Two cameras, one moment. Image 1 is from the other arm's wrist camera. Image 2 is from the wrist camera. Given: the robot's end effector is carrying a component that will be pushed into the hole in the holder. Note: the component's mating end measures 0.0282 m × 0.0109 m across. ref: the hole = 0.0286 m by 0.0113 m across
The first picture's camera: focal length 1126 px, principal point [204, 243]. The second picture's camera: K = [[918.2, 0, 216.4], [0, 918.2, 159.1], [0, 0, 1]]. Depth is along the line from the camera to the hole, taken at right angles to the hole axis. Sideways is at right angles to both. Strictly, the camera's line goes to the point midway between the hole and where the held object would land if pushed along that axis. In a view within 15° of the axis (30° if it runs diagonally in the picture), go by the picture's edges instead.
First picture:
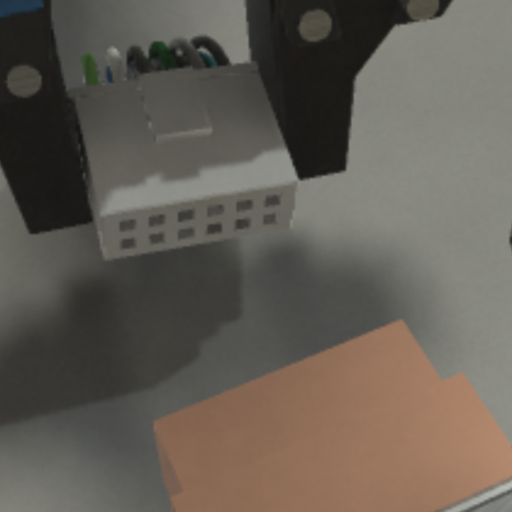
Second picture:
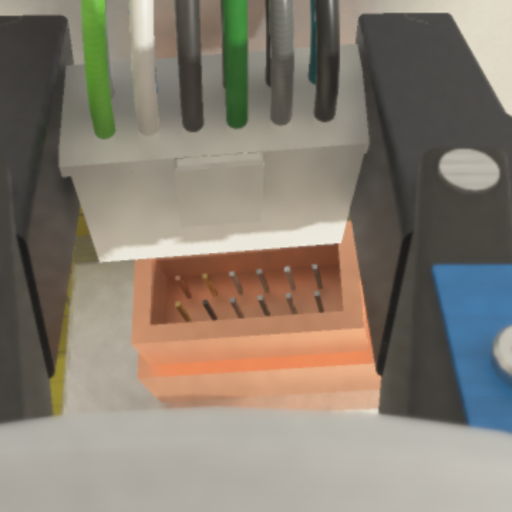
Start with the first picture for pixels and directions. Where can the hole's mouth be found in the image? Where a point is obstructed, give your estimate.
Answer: [279, 401]
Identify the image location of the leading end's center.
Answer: [200, 222]
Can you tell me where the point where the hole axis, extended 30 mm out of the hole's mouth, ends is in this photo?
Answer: [188, 234]
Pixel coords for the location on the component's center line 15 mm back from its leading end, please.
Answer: [177, 144]
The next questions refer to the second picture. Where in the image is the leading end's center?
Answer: [217, 211]
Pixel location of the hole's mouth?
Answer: [244, 281]
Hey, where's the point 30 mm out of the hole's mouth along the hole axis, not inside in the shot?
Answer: [202, 191]
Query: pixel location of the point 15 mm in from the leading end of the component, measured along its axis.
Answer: [215, 150]
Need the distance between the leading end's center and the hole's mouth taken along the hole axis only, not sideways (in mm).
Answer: 29
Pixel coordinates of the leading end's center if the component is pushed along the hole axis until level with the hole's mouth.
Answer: [256, 297]
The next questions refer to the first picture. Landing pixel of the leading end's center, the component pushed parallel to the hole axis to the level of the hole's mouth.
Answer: [292, 386]
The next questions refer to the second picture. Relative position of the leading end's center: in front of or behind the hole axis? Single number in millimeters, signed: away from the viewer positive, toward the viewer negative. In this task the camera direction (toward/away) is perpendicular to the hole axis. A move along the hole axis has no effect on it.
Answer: -3
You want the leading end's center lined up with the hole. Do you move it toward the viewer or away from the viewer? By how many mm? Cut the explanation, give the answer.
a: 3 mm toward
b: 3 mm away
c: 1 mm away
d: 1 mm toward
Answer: b
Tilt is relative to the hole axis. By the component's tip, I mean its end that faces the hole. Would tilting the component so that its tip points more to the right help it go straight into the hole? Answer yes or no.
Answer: yes
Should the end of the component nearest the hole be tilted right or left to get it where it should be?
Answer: right
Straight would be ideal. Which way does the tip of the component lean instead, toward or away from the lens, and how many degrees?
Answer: Away from the lens, 4°
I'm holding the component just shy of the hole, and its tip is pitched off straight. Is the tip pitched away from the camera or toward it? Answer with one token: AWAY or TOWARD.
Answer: AWAY
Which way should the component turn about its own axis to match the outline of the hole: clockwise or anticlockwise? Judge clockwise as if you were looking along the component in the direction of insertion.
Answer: clockwise
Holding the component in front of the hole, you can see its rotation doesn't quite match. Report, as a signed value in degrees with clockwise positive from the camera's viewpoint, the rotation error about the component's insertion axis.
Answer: -4 degrees
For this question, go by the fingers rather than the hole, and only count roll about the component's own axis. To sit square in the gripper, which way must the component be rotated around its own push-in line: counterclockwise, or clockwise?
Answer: It must be rotated clockwise, by 4 degrees.
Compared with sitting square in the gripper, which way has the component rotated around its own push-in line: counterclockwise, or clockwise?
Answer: It has rotated counterclockwise, by 4 degrees.
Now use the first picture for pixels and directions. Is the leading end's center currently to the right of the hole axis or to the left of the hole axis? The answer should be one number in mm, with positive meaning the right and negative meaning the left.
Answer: 2
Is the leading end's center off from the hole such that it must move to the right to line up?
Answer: no
